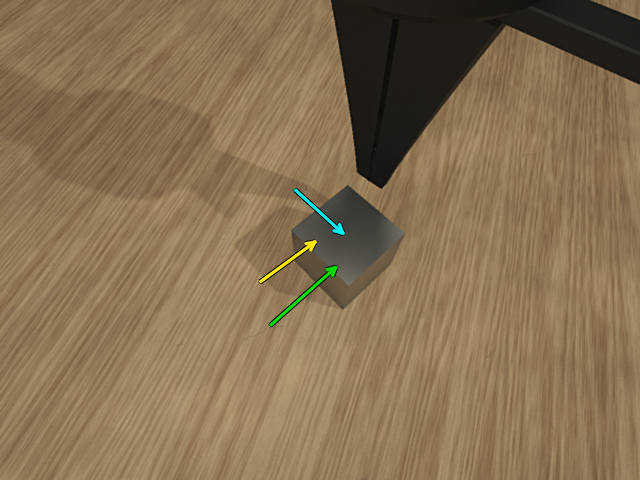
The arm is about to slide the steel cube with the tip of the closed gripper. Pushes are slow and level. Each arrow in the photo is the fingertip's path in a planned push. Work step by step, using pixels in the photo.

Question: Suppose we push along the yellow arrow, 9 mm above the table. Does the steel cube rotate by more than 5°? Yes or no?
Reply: Center of mass: (345, 249)
Path: (260, 281) to (314, 242)
Looking along the push, its line passes 16 mm left of the center of mass.
Pushing on the left turns it clockwise.
Answer: Yes
